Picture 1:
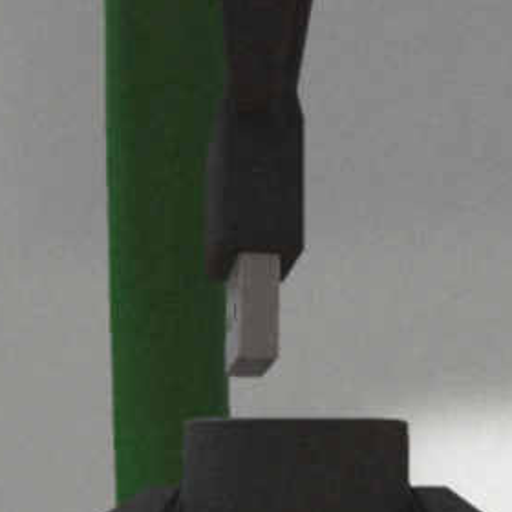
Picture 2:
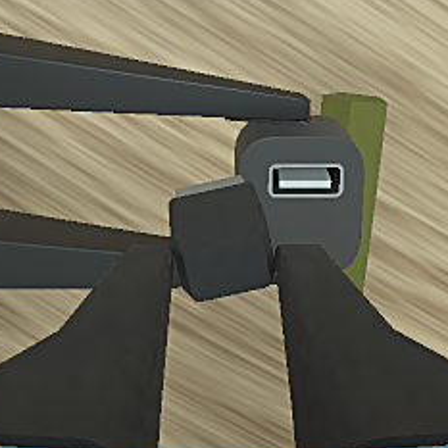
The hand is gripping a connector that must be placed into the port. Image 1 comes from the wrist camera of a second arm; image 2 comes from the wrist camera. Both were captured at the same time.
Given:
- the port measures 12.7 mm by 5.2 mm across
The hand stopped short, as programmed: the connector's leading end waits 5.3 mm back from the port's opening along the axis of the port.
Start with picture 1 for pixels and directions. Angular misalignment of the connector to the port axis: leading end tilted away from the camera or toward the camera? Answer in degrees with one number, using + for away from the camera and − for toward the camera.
-4.4
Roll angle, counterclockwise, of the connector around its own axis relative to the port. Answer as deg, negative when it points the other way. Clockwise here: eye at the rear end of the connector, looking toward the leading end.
11.7
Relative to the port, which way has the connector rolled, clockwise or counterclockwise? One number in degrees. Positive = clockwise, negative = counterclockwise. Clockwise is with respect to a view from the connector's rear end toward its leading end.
-11.7
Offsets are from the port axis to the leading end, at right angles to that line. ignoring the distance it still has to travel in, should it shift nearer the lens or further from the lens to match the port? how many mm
further from the lens, 18 mm
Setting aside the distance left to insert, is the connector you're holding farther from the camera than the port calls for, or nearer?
Nearer
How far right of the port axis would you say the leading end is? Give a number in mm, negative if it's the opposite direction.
-1
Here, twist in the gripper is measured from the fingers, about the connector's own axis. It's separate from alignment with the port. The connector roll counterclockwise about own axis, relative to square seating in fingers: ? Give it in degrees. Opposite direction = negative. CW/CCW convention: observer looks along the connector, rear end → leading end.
11.7
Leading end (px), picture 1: (251, 368)
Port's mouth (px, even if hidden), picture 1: (255, 424)
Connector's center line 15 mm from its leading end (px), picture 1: (252, 242)
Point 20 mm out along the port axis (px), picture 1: (256, 273)
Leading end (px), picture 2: (210, 193)
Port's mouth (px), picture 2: (306, 180)
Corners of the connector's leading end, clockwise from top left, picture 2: (175, 188), (241, 174), (246, 197), (180, 211)
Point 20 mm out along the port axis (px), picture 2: (318, 219)
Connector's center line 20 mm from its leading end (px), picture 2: (219, 234)
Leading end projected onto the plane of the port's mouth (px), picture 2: (211, 183)
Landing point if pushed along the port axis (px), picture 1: (250, 414)
